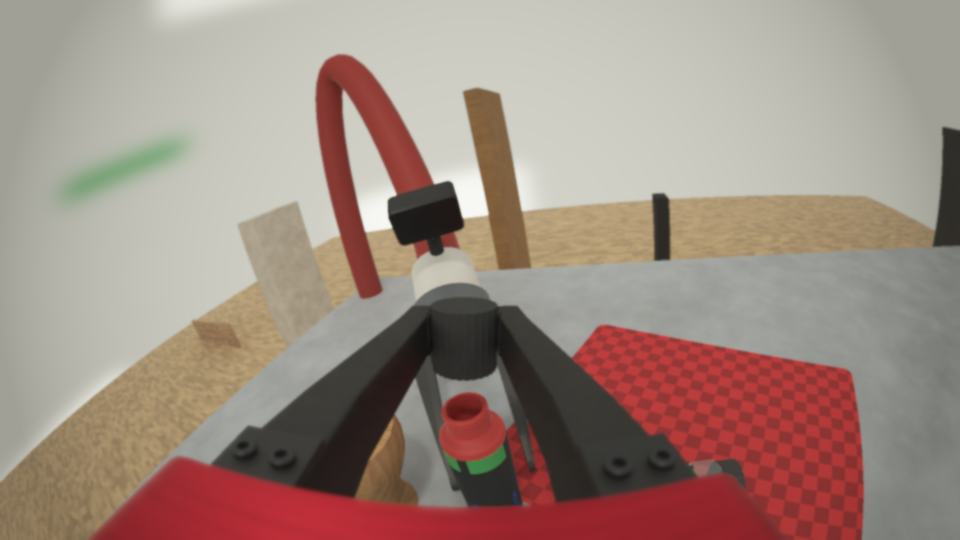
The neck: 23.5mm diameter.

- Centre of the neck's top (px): (464, 407)
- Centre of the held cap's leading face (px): (464, 366)
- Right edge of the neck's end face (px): (486, 400)
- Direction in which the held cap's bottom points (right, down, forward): [0.00, 0.98, 0.18]
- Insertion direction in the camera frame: [0.20, 0.91, 0.37]
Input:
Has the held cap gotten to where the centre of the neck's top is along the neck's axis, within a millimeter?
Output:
No
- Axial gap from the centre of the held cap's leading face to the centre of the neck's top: 24.7 mm
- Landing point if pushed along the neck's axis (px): (475, 405)
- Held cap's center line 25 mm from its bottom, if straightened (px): (451, 319)
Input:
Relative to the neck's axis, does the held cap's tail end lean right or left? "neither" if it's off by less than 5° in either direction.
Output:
Right
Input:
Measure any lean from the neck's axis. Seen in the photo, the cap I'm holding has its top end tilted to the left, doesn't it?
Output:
No
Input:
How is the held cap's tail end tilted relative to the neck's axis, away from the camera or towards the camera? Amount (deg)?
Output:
Away, 10°
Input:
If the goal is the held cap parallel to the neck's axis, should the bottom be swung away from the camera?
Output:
Yes
